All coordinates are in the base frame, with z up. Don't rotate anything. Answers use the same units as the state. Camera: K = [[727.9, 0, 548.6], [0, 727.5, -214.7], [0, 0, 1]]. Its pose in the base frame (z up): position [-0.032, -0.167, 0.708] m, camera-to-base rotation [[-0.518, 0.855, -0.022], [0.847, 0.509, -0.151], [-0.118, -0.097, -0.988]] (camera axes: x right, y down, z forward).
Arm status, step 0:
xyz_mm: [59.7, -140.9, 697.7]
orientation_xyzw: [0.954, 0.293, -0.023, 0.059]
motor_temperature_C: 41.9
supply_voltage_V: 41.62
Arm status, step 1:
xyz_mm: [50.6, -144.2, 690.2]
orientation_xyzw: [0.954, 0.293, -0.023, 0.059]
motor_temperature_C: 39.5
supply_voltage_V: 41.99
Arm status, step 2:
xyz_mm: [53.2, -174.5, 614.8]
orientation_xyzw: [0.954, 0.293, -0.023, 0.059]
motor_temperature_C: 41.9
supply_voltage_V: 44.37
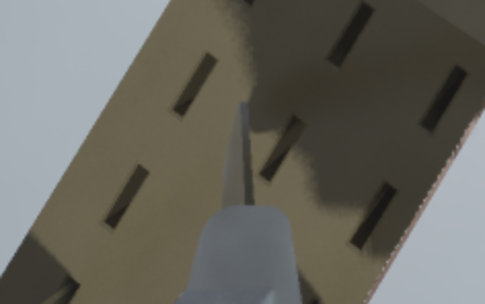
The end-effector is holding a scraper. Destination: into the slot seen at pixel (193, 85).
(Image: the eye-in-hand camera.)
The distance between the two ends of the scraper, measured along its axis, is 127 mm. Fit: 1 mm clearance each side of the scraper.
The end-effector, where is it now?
[53.2, -174.5, 614.8]

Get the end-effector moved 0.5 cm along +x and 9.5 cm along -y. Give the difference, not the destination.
[5.0, -95.0, 0.0]

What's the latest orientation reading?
[0.954, 0.293, -0.023, 0.059]

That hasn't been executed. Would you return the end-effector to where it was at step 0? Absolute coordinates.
[59.7, -140.9, 697.7]
